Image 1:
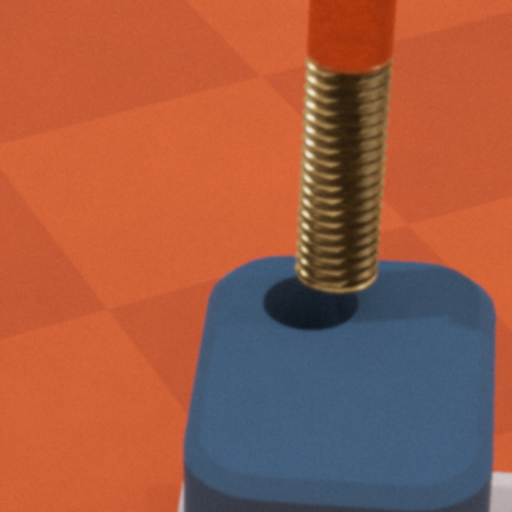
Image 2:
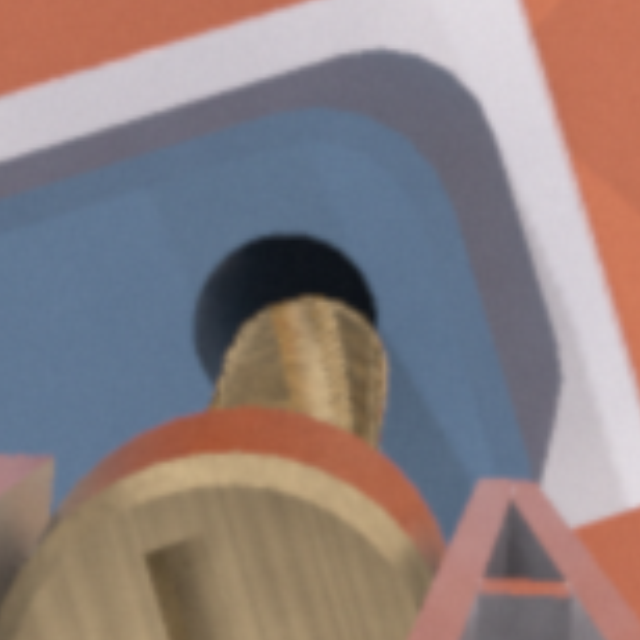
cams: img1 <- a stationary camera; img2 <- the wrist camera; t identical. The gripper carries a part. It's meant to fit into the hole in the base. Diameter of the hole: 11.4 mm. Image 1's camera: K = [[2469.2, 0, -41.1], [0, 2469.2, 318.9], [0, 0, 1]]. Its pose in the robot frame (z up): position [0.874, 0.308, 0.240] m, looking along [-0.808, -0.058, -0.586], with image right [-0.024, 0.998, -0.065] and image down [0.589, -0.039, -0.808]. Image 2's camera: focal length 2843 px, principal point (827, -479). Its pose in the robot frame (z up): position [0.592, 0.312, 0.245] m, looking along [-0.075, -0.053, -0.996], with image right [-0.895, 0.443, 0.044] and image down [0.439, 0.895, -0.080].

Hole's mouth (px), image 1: (310, 302)
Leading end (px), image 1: (336, 274)
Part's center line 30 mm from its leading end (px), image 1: (349, 48)
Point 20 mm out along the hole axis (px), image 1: (313, 162)
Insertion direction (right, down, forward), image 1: [0.07, 0.81, 0.59]
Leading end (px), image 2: (306, 378)
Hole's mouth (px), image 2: (285, 325)
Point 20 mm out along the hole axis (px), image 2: (232, 399)
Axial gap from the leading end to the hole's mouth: 3.6 mm
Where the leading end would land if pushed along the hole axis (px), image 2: (314, 365)
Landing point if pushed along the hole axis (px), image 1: (335, 299)

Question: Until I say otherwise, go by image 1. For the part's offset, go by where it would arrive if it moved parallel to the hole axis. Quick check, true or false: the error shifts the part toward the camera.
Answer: False

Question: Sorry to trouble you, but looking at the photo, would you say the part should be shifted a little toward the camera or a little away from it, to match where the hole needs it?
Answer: toward

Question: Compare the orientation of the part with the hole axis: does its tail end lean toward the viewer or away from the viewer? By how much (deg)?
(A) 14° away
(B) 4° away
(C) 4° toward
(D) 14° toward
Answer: B

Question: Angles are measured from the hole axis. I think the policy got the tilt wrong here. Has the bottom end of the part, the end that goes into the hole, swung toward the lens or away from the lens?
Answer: toward

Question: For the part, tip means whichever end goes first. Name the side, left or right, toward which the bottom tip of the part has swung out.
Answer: left

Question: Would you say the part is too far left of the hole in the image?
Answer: No

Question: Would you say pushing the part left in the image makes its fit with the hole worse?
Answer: No
